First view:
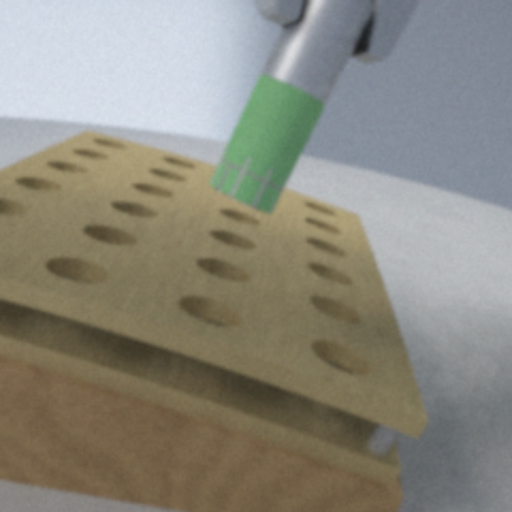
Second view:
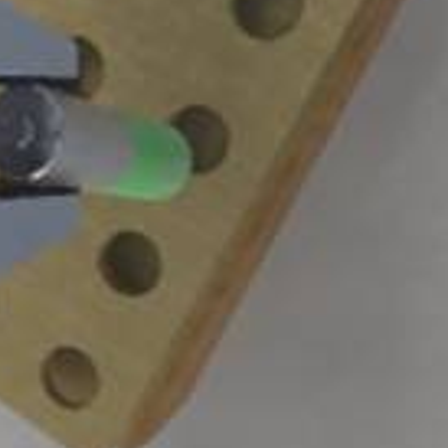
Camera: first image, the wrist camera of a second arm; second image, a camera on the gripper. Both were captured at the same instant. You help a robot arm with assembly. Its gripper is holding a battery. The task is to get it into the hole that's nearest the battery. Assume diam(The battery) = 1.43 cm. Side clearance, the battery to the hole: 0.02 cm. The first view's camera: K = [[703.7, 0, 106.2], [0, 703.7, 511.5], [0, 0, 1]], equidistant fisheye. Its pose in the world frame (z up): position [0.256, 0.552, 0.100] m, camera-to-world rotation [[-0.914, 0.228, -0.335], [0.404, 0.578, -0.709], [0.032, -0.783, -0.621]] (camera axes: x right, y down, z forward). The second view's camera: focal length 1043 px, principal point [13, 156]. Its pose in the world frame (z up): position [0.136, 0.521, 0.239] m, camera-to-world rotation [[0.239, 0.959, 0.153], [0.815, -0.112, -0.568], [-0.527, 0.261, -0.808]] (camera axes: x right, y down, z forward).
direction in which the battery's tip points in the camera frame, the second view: [0.51, 0.09, 0.86]
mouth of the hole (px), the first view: [210, 310]
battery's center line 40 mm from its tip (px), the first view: [321, 30]
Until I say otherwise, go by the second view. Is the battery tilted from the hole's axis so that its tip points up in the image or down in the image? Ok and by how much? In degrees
down, 11°
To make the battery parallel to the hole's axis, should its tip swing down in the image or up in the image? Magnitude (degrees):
up, 11°
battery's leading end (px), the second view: [155, 161]
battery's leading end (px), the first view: [239, 199]
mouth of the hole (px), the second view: [195, 139]
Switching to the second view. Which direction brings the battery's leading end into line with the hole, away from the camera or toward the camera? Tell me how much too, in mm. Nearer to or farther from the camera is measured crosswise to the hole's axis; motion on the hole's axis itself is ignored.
0 mm
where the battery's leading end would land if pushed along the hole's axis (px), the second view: [198, 148]
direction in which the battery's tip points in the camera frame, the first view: [-0.37, 0.76, 0.53]
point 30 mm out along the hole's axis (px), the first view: [250, 185]
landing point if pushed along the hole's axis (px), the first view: [204, 311]
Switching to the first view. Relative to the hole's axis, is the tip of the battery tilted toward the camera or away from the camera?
toward
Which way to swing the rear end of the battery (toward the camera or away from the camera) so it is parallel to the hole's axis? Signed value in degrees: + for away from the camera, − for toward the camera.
-8
